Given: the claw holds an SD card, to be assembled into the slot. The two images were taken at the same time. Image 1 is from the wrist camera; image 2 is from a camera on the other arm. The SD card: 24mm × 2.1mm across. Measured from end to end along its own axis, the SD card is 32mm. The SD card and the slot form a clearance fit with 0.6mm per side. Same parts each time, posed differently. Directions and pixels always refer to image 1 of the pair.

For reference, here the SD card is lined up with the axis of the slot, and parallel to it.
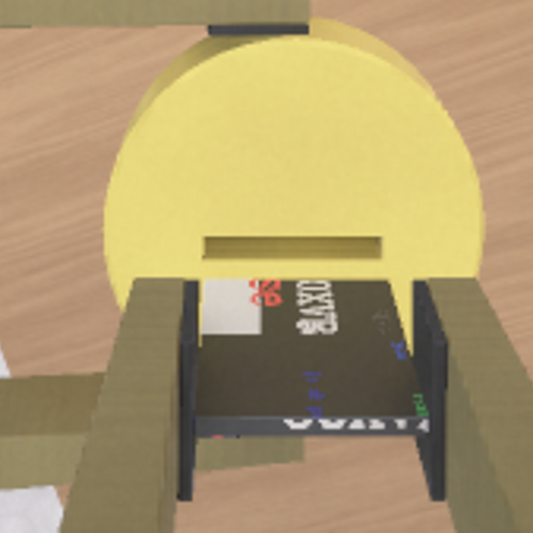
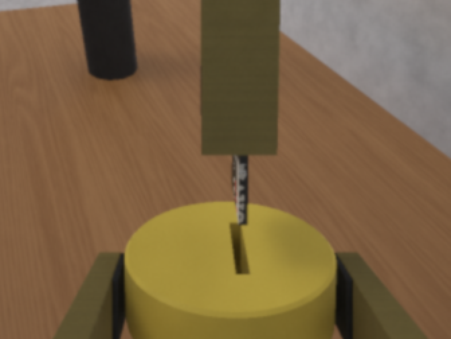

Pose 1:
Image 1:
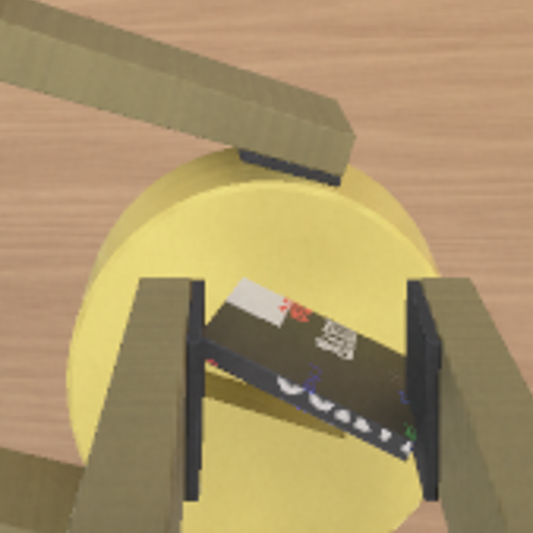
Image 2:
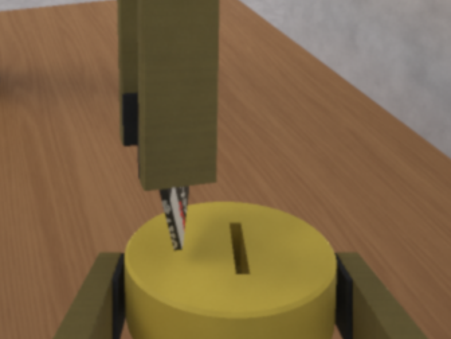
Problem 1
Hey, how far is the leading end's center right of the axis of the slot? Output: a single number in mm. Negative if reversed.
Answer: 9.4
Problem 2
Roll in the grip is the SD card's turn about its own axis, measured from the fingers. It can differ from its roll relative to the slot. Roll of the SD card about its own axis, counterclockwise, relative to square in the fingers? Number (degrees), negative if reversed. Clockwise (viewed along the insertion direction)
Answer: -22
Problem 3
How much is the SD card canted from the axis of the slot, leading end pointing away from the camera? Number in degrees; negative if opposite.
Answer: 15
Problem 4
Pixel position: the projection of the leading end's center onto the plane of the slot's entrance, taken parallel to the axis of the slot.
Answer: (321, 304)
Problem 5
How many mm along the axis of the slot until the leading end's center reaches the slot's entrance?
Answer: 5.7 mm

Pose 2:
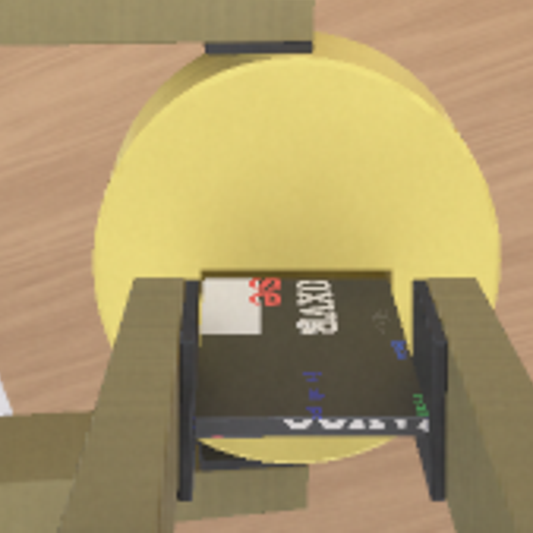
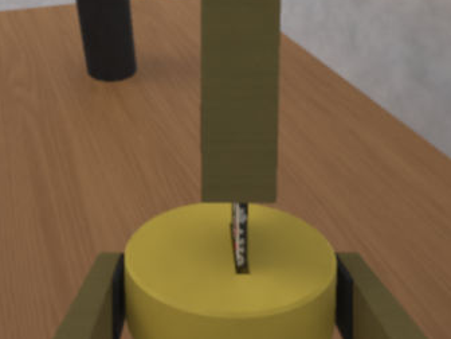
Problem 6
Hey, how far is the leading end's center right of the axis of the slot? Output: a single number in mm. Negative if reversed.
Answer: 0.0
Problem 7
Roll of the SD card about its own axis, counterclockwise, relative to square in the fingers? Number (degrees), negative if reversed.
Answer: 0
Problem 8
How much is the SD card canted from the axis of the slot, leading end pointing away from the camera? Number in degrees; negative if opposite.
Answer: 0
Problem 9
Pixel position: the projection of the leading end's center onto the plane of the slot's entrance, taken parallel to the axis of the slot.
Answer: (296, 282)
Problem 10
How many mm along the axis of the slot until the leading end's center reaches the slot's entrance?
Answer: 1.0 mm

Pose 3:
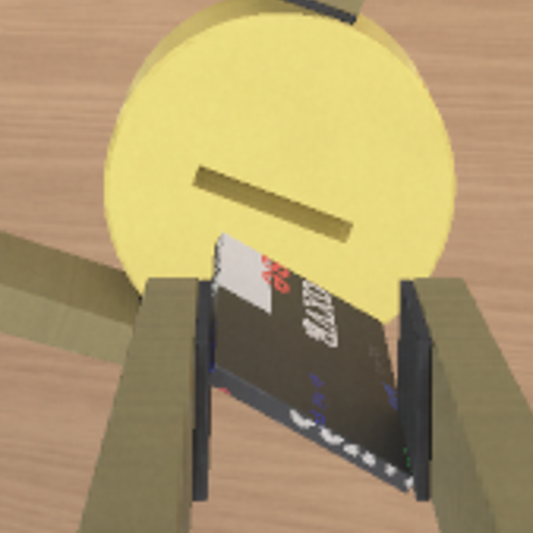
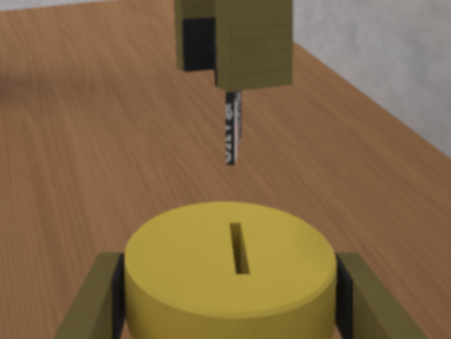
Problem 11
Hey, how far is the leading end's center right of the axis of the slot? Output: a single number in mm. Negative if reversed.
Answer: 2.9
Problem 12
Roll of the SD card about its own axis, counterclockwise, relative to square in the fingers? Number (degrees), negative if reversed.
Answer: -29
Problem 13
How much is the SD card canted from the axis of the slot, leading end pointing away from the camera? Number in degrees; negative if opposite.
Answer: 1
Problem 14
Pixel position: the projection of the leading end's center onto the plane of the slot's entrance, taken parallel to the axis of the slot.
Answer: (292, 204)
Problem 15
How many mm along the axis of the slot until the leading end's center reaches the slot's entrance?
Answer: 24.9 mm
